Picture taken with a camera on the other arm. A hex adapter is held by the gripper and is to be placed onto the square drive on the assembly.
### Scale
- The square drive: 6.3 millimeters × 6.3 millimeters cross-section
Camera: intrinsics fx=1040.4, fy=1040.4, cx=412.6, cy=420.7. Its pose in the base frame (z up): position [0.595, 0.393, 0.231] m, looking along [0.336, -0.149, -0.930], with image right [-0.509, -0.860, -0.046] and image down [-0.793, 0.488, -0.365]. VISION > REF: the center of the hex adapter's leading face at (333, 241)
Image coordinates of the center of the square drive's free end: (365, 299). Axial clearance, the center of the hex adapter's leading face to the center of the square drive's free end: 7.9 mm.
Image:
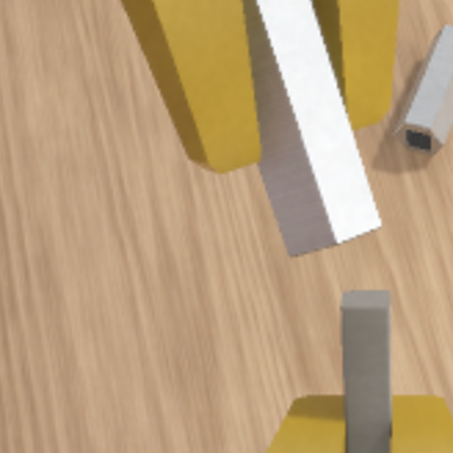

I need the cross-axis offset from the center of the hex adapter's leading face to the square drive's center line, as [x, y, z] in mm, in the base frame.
[-1.7, -3.4, -0.4]
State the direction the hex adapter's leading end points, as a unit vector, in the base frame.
[-0.78, 0.15, -0.60]
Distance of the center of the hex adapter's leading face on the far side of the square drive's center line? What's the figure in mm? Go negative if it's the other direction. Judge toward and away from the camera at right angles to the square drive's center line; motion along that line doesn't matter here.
0.0
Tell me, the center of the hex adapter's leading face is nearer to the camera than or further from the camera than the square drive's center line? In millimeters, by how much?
0.0 mm
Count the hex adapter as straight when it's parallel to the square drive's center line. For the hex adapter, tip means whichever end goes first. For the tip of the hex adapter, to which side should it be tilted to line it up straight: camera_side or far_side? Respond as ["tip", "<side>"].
["tip", "far_side"]
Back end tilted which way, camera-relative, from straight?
Away from the camera.
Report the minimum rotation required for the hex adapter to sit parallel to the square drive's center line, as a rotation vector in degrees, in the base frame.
[6, -15, -12]
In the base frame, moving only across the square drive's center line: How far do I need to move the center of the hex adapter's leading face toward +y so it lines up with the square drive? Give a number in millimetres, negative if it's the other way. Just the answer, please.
-3.4
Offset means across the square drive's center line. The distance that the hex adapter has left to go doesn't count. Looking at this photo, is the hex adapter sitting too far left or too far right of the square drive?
It's sitting too far left.
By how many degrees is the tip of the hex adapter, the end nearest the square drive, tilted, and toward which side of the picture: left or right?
16° to the right
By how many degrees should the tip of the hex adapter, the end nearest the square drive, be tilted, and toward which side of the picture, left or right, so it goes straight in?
16° to the left
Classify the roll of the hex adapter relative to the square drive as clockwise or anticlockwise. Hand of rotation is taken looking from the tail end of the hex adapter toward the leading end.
Clockwise
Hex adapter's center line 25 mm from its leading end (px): (267, 39)
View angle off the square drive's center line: 70°
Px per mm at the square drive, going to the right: 7.7
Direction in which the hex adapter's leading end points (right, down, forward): [0.30, 0.91, 0.28]
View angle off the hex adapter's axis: 85°
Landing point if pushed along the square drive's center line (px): (336, 299)
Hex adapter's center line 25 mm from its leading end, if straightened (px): (325, 30)
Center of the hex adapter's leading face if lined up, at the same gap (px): (364, 240)
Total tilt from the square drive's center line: 20°
